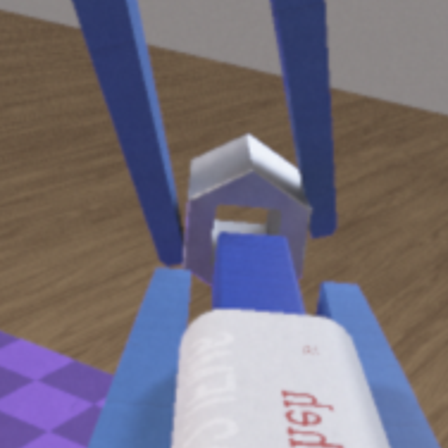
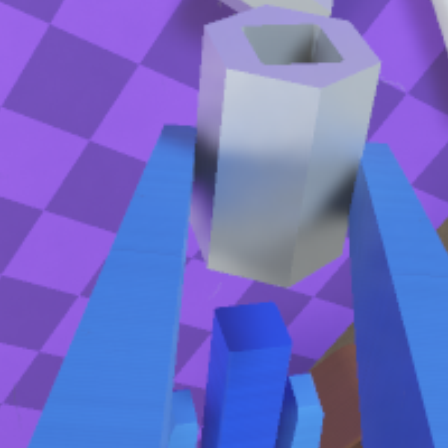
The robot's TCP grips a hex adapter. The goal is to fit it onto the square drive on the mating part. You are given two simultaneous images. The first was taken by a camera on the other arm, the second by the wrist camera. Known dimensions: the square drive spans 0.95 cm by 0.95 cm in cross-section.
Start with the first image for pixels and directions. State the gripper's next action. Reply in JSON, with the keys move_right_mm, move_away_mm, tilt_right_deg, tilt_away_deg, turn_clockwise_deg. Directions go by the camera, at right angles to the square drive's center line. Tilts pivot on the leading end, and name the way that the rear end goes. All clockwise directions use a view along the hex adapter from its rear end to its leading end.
{"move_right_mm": 0.0, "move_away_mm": -0.2, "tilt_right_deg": 0, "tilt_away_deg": 0, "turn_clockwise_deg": 0}
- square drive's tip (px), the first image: [249, 268]
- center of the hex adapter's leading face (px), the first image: [246, 239]
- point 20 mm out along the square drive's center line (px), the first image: [245, 230]
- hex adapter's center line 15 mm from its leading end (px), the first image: [243, 214]
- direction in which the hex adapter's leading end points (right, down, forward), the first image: [0.00, 0.41, -0.91]
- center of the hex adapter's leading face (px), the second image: [264, 238]
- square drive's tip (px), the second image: [252, 326]
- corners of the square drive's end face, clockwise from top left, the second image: [213, 307], [274, 301], [294, 344], [229, 352]
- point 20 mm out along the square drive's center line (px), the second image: [268, 214]
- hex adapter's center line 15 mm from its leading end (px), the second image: [277, 144]
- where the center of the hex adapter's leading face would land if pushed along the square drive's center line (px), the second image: [252, 325]
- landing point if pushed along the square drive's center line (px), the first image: [249, 269]
